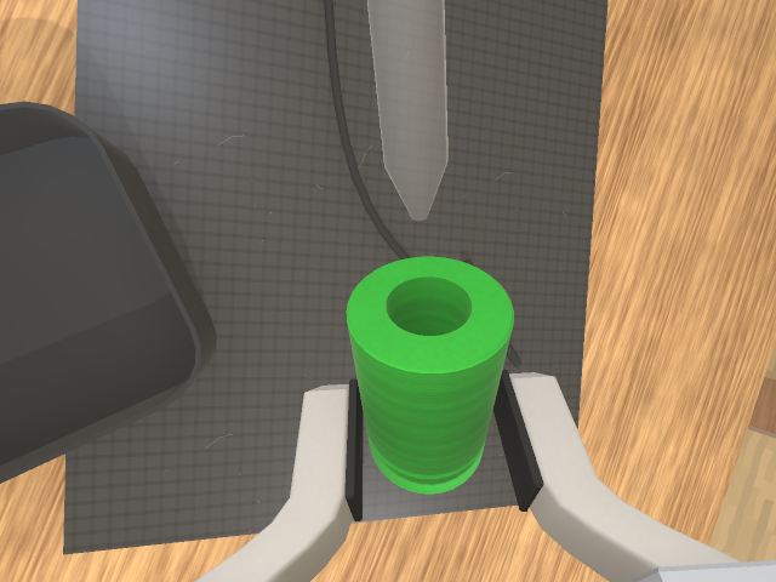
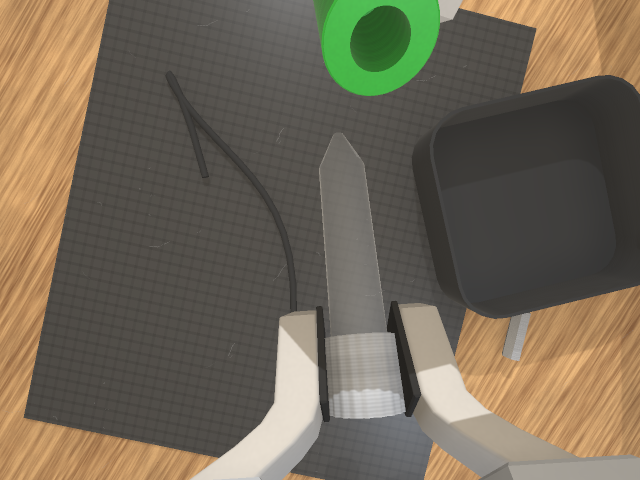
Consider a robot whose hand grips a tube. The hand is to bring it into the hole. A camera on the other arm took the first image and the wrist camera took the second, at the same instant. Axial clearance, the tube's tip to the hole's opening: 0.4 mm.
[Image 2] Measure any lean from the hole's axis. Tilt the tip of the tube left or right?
Left
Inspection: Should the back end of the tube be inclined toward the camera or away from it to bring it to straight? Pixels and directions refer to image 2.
The back end should be inclined 11° toward the camera.
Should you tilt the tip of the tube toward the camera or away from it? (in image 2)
away
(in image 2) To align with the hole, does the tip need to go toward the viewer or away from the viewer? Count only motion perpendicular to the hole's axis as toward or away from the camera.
toward
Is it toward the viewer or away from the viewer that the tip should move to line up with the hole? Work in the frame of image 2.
toward
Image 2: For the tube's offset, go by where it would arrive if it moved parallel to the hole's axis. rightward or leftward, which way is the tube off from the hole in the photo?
leftward
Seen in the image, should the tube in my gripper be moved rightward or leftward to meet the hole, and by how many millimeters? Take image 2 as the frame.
Rightward, 14.7 mm
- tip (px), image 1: (419, 218)
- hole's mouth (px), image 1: (428, 303)
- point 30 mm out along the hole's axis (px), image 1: (433, 73)
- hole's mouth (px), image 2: (380, 41)
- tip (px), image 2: (338, 136)
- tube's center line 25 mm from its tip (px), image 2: (347, 220)
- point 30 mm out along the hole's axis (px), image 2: (417, 132)
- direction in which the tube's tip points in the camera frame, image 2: [-0.06, -0.93, 0.37]
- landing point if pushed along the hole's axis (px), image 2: (338, 135)
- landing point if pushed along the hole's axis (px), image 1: (419, 219)
